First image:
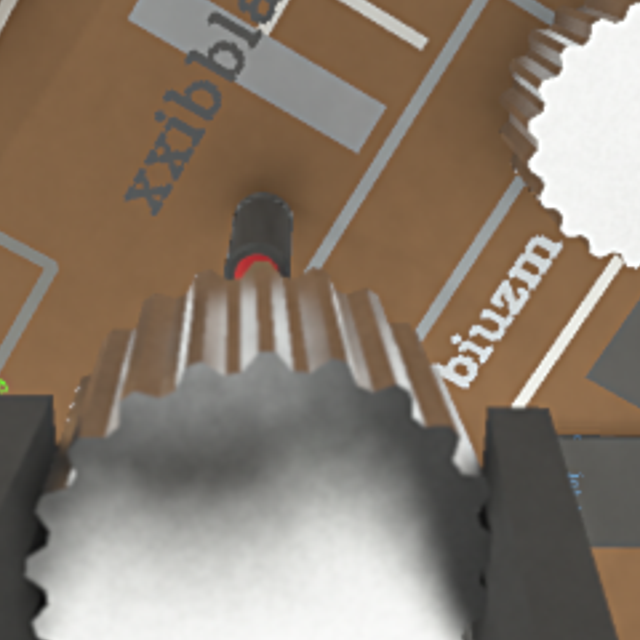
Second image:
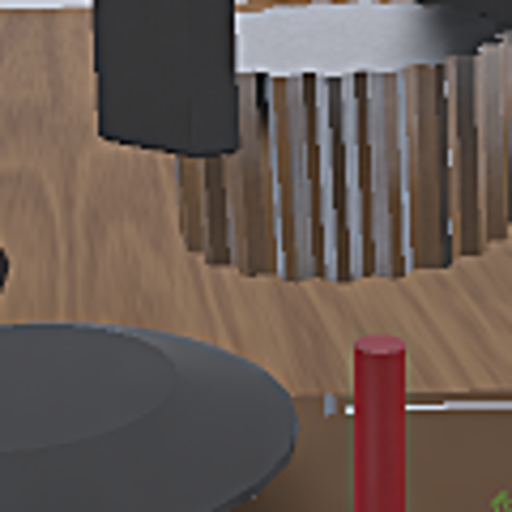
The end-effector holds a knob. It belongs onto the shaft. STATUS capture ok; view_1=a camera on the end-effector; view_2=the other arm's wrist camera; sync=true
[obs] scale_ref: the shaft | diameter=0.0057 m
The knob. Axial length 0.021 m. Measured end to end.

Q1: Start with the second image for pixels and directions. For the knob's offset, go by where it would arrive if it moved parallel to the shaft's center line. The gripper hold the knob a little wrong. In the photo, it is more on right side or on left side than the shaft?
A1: Left side
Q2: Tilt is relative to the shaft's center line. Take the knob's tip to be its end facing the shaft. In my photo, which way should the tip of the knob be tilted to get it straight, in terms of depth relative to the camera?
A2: Toward the camera
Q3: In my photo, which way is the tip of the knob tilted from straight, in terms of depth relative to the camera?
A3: Away from the camera
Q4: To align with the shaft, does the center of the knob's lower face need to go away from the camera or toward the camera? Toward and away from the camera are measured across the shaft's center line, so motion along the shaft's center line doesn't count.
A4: Toward
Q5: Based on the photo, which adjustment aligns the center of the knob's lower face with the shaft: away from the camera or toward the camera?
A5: Toward
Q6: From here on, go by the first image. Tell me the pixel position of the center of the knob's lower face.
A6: (263, 442)
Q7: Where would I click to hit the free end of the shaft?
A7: (248, 353)
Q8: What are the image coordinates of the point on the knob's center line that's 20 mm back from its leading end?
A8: (268, 565)
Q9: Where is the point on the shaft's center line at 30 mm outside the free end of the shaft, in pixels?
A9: (231, 504)
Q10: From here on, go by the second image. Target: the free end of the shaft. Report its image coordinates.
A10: (379, 344)
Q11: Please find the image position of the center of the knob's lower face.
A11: (347, 223)
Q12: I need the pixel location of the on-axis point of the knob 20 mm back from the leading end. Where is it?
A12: (338, 43)
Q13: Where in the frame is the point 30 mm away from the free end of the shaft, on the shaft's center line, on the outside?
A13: (380, 74)
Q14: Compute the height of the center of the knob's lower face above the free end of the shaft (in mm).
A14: 13.2 mm
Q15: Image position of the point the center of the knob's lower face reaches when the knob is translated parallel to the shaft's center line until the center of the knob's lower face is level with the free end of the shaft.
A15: (347, 338)
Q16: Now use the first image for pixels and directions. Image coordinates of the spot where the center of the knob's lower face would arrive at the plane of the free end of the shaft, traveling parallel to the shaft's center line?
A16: (266, 383)
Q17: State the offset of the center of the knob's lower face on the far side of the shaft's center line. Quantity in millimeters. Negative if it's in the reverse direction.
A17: 3.3
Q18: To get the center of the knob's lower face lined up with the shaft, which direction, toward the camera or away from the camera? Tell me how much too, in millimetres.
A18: Toward, 3.3 mm
